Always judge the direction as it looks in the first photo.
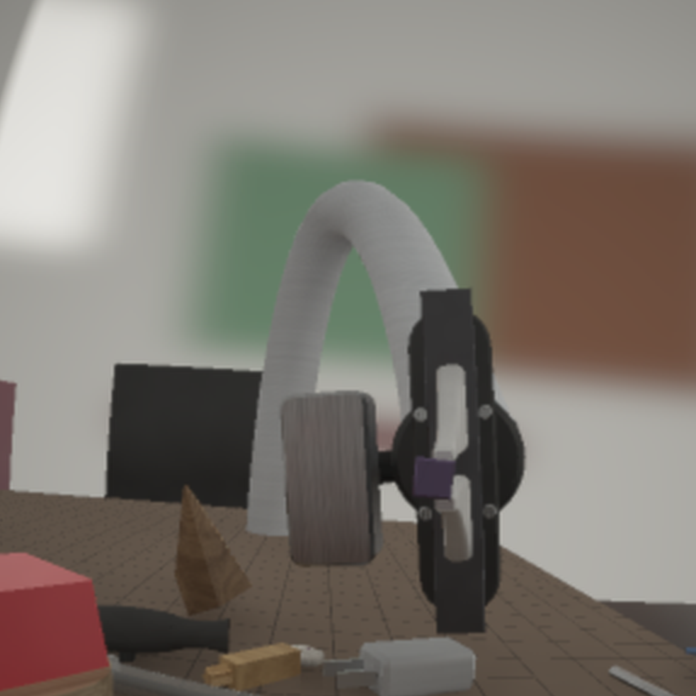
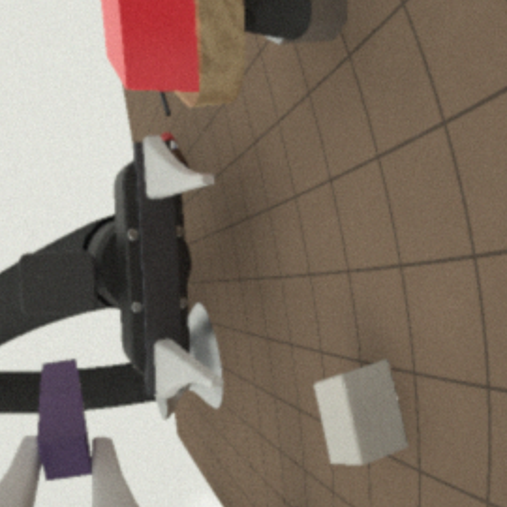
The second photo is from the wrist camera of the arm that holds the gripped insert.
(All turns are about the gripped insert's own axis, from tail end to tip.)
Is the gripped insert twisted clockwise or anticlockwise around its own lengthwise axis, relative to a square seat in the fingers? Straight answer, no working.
Clockwise
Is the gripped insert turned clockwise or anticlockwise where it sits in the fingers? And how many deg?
9° clockwise
